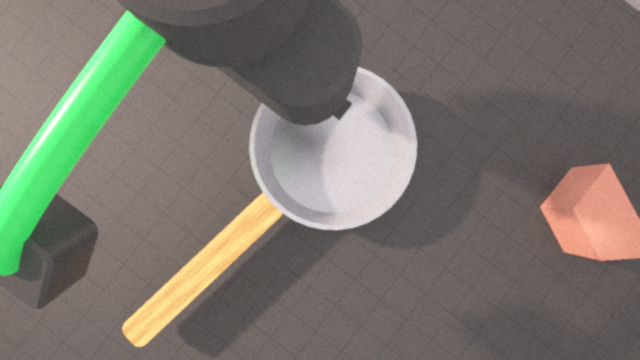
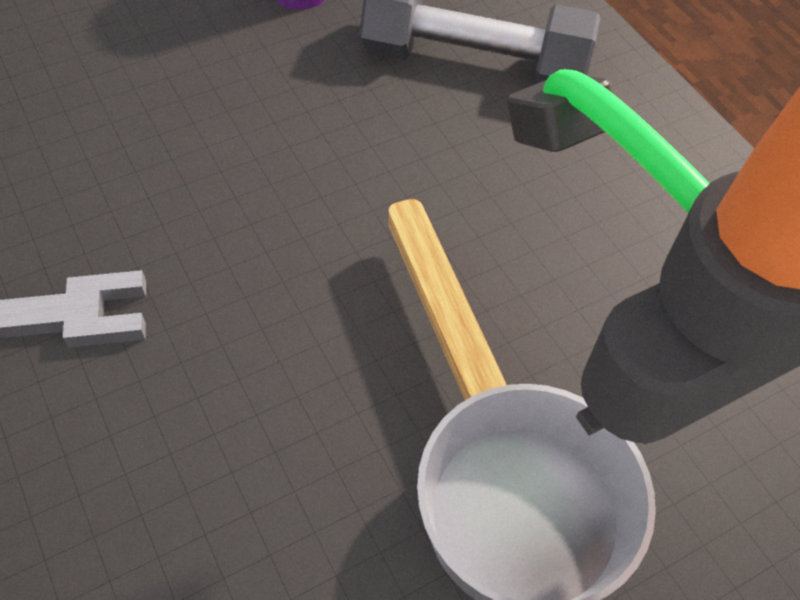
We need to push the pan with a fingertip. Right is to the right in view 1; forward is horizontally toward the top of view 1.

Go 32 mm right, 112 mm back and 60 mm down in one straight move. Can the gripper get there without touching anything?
No.
